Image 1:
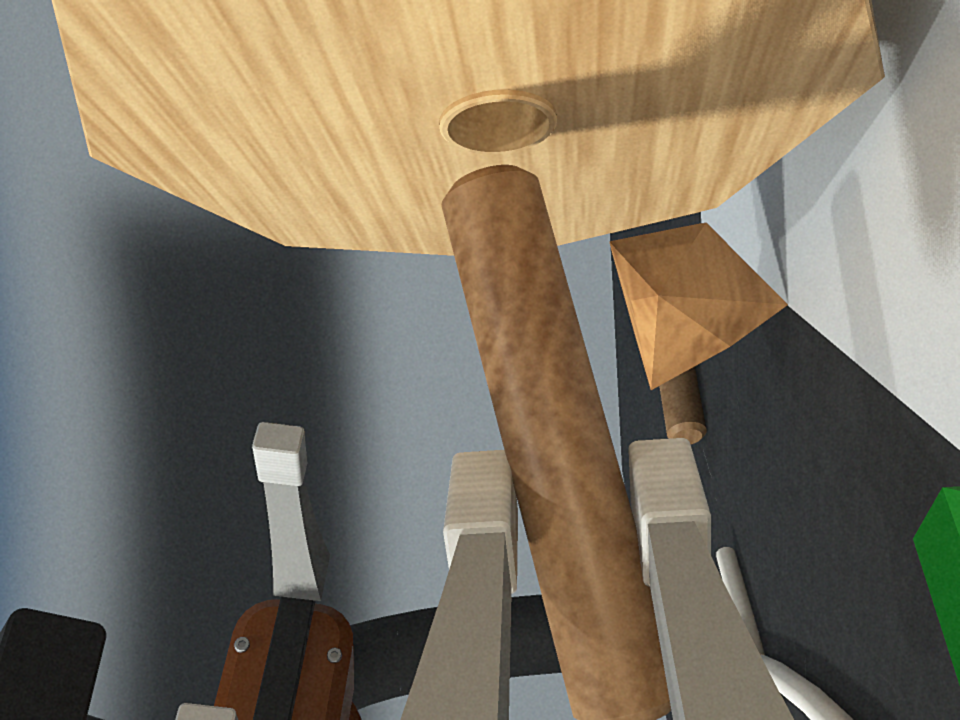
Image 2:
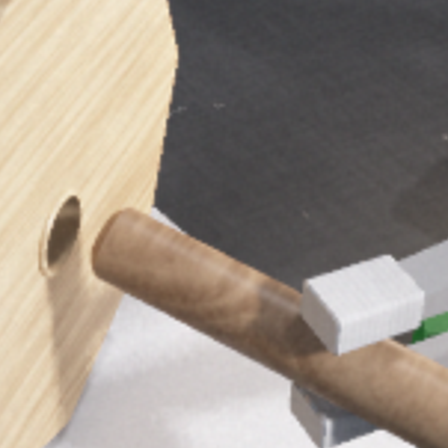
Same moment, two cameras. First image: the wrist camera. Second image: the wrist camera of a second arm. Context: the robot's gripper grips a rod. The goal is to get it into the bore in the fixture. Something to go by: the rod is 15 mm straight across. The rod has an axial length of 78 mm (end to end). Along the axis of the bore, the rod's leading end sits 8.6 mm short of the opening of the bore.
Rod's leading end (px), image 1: (486, 181)
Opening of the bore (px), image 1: (498, 128)
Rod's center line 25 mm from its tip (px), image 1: (529, 340)
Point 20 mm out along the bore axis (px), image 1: (505, 252)
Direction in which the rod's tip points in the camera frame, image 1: [-0.25, -0.95, 0.19]
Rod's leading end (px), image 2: (104, 237)
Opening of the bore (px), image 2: (64, 234)
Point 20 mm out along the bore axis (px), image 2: (160, 262)
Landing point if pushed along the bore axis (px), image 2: (63, 225)
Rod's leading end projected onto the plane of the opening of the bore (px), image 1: (483, 129)

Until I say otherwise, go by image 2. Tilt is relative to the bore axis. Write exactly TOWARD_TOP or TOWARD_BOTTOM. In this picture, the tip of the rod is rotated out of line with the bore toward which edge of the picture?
TOWARD_TOP

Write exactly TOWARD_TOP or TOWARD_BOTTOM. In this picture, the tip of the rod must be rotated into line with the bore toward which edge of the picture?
TOWARD_BOTTOM

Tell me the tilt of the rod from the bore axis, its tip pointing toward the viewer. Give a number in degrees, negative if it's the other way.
4

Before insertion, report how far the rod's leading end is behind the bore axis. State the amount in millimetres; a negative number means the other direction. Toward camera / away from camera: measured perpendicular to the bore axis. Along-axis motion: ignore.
-2

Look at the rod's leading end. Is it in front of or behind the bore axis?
In front

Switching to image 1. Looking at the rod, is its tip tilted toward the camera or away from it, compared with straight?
toward

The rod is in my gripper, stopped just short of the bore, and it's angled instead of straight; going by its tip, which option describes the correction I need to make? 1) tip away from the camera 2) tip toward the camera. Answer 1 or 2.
1
